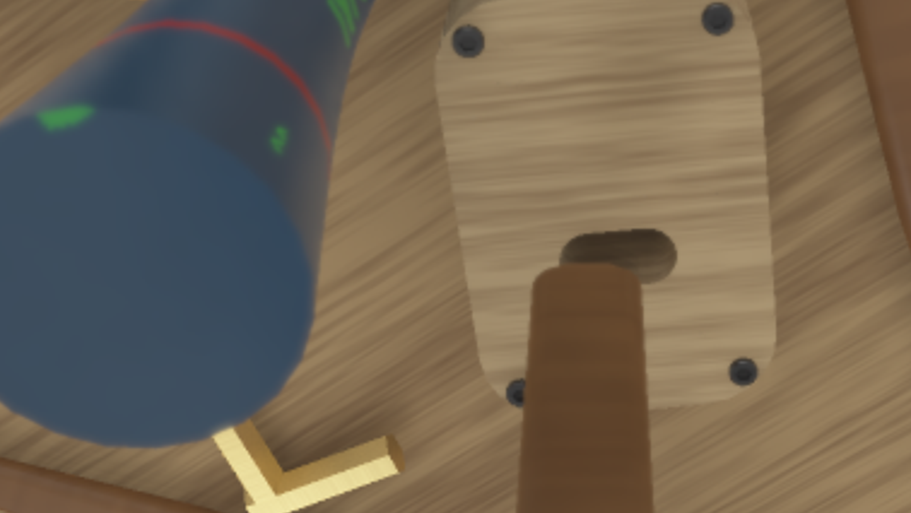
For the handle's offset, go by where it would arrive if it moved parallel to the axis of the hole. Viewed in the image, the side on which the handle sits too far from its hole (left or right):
Left
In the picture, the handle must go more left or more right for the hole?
More right
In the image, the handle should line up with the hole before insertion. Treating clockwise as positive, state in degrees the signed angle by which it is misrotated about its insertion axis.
+6°
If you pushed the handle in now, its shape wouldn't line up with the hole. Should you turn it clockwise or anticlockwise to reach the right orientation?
Turn it anticlockwise.
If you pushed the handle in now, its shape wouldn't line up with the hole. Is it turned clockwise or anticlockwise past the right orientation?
It's turned clockwise past it.
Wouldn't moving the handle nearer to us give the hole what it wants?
No
